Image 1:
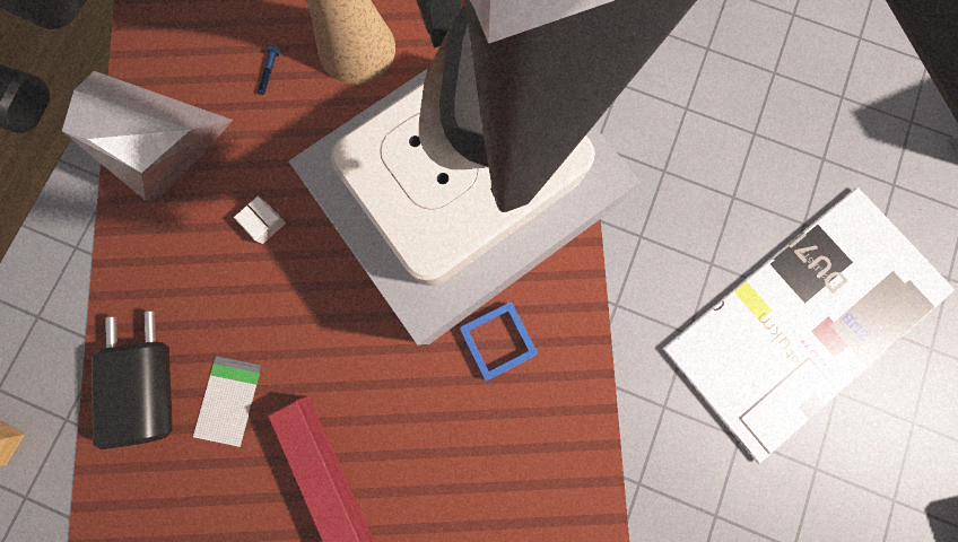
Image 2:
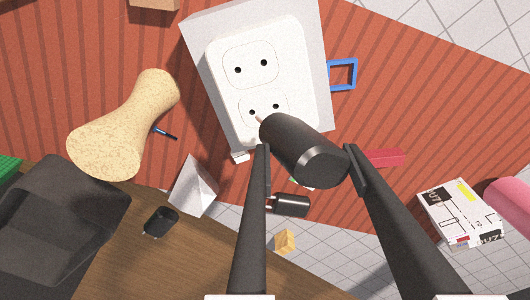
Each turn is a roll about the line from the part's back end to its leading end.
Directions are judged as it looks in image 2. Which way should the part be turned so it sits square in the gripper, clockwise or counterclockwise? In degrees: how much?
26° counterclockwise

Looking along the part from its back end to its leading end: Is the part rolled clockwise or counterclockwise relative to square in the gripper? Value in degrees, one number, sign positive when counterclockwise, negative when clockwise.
-26

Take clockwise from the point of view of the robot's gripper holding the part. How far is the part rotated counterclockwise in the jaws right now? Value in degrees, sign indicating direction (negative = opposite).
-26
